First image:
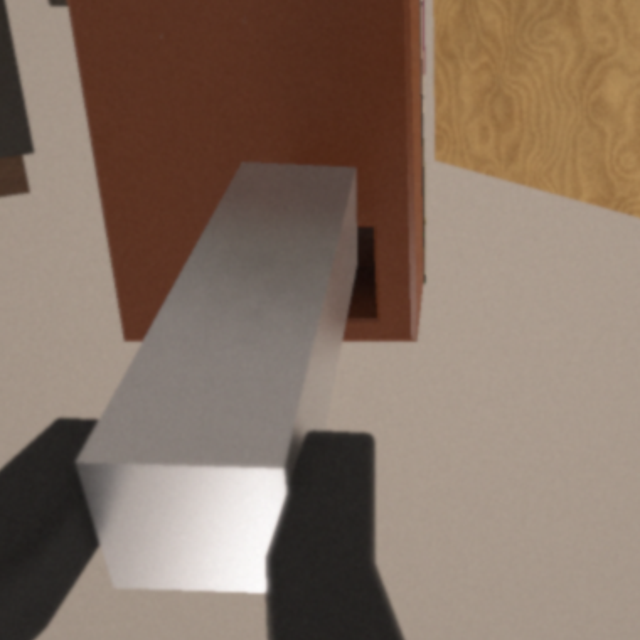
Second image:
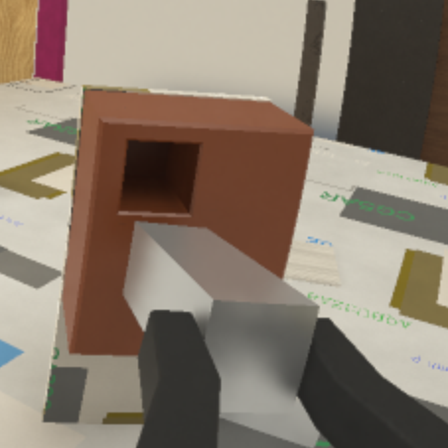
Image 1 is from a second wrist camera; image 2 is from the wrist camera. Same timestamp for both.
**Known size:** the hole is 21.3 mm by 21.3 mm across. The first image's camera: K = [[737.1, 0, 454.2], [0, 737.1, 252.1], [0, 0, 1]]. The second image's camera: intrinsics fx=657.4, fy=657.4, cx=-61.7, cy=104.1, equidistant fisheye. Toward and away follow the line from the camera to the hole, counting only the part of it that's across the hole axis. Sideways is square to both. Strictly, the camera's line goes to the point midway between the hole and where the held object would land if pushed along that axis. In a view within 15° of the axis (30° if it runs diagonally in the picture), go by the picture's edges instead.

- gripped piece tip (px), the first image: (302, 214)
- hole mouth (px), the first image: (326, 274)
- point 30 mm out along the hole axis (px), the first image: (298, 335)
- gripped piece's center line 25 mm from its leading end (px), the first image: (276, 290)
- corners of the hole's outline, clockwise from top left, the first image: (272, 227), (373, 227), (377, 319), (280, 319)
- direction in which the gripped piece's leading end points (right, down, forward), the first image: [-0.01, -0.53, 0.85]
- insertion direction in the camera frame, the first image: [0.00, -0.33, 0.94]
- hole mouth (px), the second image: (160, 178)
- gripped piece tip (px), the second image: (165, 261)
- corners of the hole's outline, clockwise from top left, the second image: (128, 140), (200, 144), (189, 215), (119, 212)
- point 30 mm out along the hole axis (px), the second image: (185, 220)
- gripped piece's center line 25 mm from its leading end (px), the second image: (189, 287)
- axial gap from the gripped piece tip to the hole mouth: 16 mm
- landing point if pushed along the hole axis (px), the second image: (154, 237)
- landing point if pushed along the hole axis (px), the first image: (316, 192)
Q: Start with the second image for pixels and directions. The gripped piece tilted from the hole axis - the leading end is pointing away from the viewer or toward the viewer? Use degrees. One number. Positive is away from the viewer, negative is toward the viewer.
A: +11
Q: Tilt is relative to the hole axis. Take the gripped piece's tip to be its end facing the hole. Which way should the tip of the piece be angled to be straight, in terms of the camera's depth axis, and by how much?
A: Toward the camera, 11°
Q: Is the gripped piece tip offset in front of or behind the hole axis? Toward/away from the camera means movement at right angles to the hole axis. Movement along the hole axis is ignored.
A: behind
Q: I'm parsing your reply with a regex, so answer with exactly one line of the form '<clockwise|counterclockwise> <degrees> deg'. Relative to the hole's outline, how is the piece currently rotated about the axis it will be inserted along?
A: clockwise 3 deg
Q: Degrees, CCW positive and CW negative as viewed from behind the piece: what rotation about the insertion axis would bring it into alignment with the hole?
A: 3°
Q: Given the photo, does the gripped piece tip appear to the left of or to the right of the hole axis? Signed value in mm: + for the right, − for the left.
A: -10
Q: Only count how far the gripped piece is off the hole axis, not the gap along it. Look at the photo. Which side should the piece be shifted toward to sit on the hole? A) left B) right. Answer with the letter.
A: B
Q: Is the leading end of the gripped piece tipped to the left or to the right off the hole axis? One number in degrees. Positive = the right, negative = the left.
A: -6
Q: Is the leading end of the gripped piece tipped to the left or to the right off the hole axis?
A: left
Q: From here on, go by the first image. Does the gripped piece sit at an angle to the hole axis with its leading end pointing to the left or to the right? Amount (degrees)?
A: 7 degrees left
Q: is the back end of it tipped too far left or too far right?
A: right
